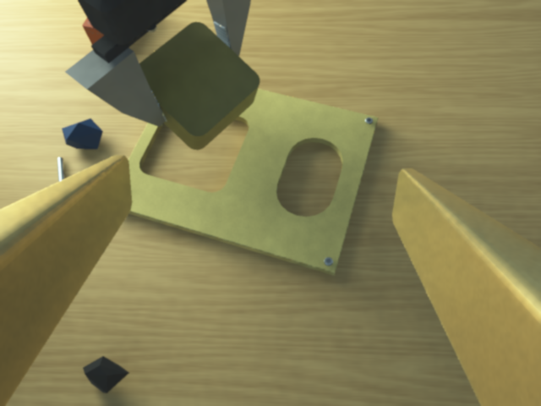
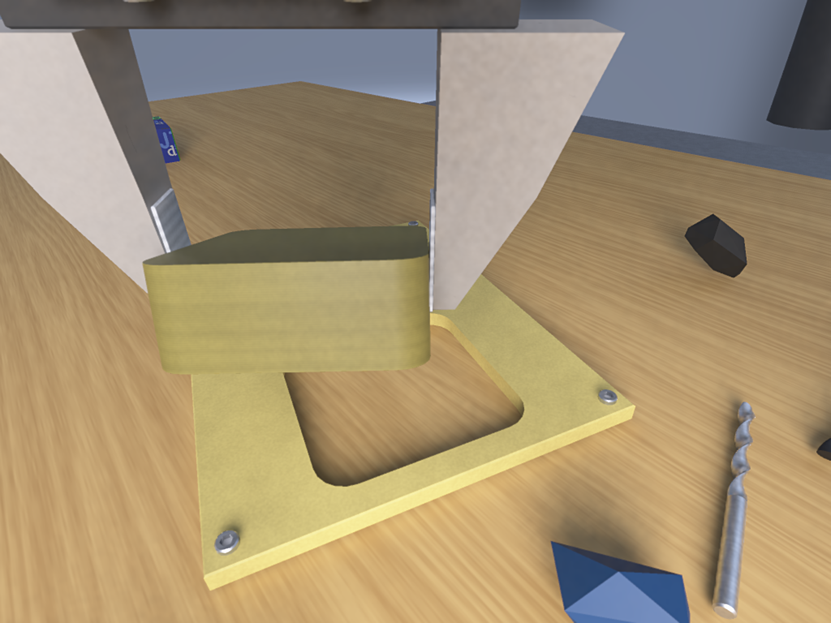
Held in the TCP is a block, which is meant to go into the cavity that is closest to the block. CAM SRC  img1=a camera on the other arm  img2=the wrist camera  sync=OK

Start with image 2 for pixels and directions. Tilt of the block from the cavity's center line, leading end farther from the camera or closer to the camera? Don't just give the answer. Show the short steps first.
If it were straight, the block would be seen about 56° from end-on
It's seen about 72° from end-on
Its back end leans 72 - 56 = 16° farther from the camera, so its leading end points closer to the camera
Answer: Closer
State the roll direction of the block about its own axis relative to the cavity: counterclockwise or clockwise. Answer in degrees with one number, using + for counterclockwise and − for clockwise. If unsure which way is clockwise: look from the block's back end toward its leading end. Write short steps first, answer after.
Across its leading end, its midline runs from (208, 329) to (428, 325)
Matched to the cavity, that would run from (197, 345) to (419, 312)
So it's rolled about 24° clockwise
Answer: -24
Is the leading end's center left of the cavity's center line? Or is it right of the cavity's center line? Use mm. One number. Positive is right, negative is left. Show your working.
Leading end at (318, 327), cavity at (394, 381)
Gap along the axis ≈ 28.3 mm
Pushed straight in, it lands at (331, 405)
Its miss has a component of 65.3 px left
Scale that way ≈ 3.31 px/mm
Offset = 65.3 / 3.31 = 19.7 mm
Answer: -19.7
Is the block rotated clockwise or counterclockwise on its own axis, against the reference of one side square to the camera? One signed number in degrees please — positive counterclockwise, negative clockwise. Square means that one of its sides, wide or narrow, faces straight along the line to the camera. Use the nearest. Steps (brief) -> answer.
Across its leading end, its midline runs from (208, 329) to (428, 325)
Square to the camera, that would run from (200, 338) to (425, 317)
So it's rolled about 13° clockwise
Answer: -13
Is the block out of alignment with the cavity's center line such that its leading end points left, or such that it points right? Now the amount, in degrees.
Left, 3°
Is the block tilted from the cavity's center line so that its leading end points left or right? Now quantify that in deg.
Left, 3°
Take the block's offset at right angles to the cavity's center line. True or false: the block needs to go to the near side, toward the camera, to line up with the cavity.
False
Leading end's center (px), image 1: (196, 94)
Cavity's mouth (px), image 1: (194, 144)
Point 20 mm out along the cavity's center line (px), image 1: (189, 127)
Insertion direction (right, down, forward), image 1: [0.04, 0.43, 0.90]
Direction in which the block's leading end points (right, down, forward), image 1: [-0.18, 0.24, 0.95]
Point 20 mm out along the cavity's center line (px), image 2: (391, 329)
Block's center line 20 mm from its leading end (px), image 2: (311, 252)
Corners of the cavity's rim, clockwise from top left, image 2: (276, 352), (440, 308), (537, 416), (321, 497)
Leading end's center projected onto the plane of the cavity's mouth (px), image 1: (203, 120)
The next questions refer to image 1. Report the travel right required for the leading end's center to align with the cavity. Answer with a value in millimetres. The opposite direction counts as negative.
-10.9
